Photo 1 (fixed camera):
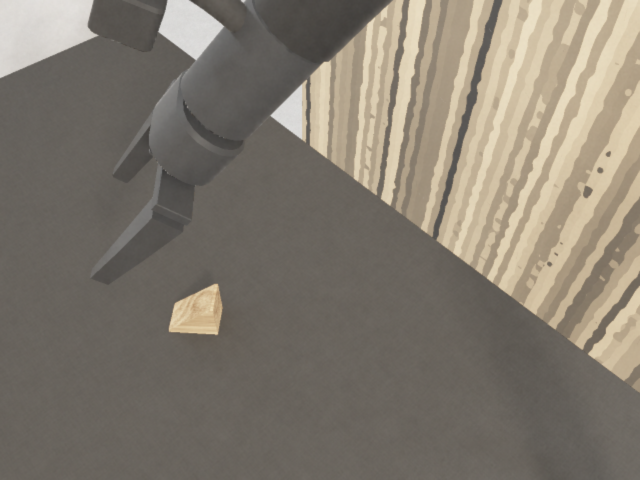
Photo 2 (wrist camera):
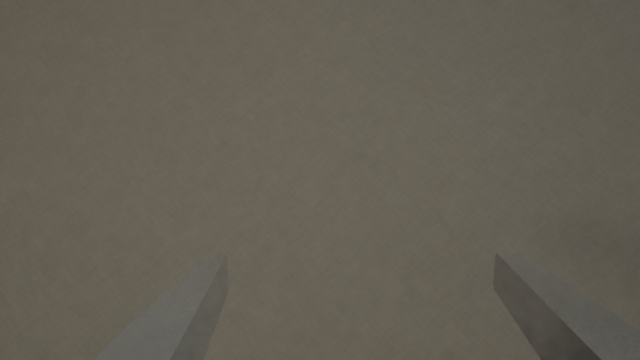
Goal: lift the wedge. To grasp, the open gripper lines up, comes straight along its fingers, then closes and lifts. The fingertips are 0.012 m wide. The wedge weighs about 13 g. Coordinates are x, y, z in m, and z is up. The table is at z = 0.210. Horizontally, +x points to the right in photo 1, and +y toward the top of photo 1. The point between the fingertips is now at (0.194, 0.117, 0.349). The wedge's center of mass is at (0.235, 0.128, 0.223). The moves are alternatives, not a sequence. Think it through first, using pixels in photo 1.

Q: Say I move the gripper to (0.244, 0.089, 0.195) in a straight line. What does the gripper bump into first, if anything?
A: Path of the gripper's tip: (110, 223) to (210, 370)
Height above the table: 0.139 m to -0.015 m
After 0.121 m, a finger hits the wedge at (198, 297).
Answer: The wedge

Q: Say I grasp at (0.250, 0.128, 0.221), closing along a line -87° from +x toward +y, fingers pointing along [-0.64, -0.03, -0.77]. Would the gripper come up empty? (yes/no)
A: Open fingertips: (220, 274) and (215, 356)
Their height above the table: 0.011 m
Way in: clear.
The fingers overlap it by 0.009 m from their tips.
Width at the pads: 0.025 m
Once gripped, the pads press on it head-on.
Weight: about 13 g
Center of mass: (201, 312)
The pads can hold that.
Answer: no

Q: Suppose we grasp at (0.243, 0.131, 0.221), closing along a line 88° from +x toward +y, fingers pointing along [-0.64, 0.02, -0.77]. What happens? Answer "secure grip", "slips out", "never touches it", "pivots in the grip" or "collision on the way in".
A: Open fingertips: (203, 352) and (217, 270)
Their height above the table: 0.011 m
Way in: clear.
The fingers overlap it by 0.018 m from their tips.
Width at the pads: 0.025 m
Once gripped, the pads press on it head-on.
Weight: about 13 g
Center of mass: (201, 312)
The pads can hold that.
Answer: secure grip

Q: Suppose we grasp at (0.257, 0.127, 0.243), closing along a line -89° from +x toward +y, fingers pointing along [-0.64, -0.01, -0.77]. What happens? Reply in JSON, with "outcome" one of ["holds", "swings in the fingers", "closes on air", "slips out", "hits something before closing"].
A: Open fingertips: (228, 261) and (221, 344)
Their height above the table: 0.033 m
Way in: clear.
Between the pads: nothing. They close 0.004 m short of it.
Answer: {"outcome": "closes on air"}

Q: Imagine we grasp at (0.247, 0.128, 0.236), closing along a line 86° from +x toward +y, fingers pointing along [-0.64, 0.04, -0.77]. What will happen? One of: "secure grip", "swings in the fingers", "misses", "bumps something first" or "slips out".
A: Open fingertips: (204, 347) and (220, 264)
Their height above the table: 0.026 m
Way in: clear.
The fingers overlap it by 0.010 m from their tips.
Width at the pads: 0.025 m
Once gripped, the pads press on it head-on.
Weight: about 13 g
Center of mass: (201, 312)
The pads can hold that.
Answer: secure grip
